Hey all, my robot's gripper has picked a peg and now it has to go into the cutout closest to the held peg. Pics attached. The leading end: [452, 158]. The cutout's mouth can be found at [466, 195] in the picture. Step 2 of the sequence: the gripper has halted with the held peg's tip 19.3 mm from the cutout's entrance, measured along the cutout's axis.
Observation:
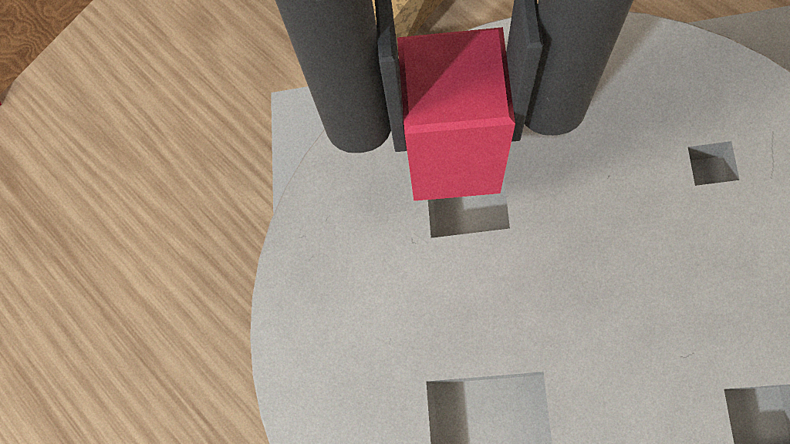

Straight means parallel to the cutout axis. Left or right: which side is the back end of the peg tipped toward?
Right

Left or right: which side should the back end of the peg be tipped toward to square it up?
Left

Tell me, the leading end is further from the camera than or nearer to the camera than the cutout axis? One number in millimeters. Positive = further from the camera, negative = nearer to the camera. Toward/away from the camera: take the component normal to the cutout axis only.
2.2

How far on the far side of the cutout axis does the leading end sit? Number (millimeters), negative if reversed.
2.2
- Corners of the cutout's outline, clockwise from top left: [424, 164], [501, 153], [509, 228], [430, 238]
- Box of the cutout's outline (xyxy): [424, 153, 509, 238]
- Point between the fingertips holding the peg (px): [454, 118]
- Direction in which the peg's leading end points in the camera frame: [0.07, 0.28, 0.96]
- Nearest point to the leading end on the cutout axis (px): [454, 168]
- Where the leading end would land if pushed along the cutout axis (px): [464, 187]
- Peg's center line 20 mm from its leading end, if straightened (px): [437, 121]
